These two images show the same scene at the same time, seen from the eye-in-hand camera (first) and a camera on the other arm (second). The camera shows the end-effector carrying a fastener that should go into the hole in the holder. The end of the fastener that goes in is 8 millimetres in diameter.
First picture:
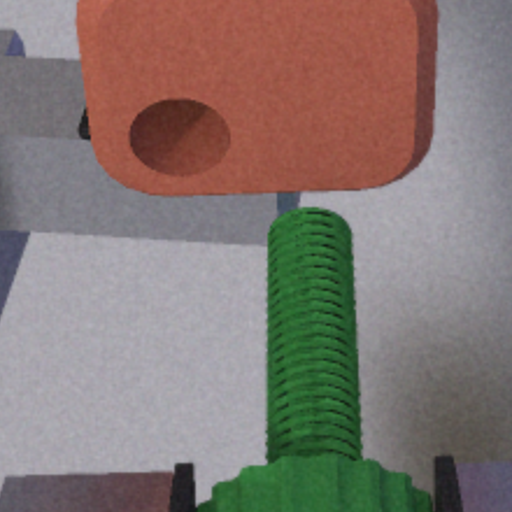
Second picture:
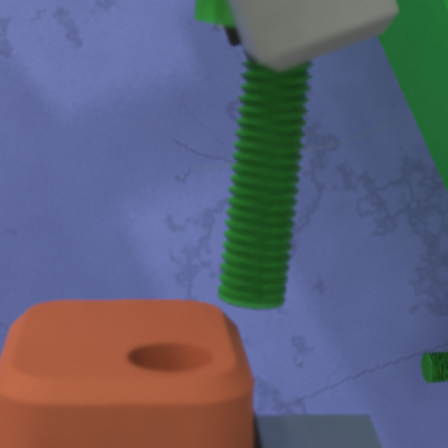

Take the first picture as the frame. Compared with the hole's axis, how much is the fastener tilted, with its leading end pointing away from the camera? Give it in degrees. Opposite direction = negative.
-5
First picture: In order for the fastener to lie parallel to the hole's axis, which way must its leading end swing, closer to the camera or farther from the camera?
Farther
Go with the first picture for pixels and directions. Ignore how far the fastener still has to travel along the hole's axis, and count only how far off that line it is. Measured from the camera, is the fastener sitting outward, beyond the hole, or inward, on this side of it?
Outward
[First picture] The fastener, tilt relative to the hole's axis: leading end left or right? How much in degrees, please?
1° right
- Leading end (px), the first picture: [309, 233]
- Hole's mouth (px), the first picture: [179, 138]
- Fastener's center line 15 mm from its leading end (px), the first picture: [312, 364]
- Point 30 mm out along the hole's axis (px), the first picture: [168, 391]
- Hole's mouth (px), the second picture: [170, 356]
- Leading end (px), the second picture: [250, 299]
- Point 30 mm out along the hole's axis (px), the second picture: [173, 67]
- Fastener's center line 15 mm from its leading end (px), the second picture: [265, 170]
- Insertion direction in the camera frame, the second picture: [-0.01, 0.98, 0.19]
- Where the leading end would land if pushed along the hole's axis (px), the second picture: [250, 323]
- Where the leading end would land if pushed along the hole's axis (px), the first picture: [308, 213]
